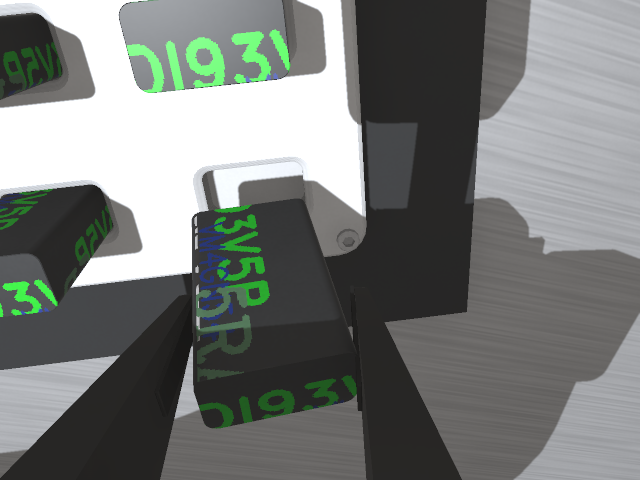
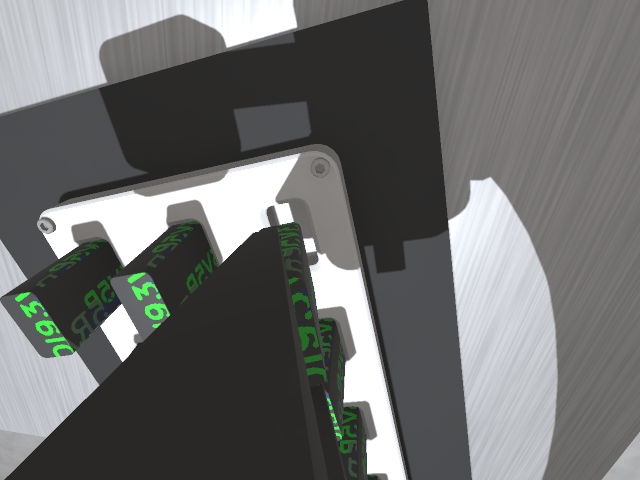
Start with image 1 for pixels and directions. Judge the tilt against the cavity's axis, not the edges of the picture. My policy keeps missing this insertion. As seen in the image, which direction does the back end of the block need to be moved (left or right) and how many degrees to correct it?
Left, 9 degrees

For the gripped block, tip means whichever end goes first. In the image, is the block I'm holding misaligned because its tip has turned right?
No

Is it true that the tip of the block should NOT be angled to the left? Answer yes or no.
yes

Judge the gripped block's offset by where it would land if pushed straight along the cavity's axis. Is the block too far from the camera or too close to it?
Too far from the camera, by 1.3 mm.

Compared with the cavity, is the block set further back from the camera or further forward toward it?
Further back

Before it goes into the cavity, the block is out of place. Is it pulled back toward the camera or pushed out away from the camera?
Pushed out

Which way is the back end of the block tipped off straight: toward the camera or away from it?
The back end is tipped away from the camera.

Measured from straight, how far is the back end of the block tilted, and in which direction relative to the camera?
10°, away from the camera

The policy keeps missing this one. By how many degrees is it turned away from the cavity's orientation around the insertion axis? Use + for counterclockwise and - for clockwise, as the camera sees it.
-2°

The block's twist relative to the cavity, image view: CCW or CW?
CW
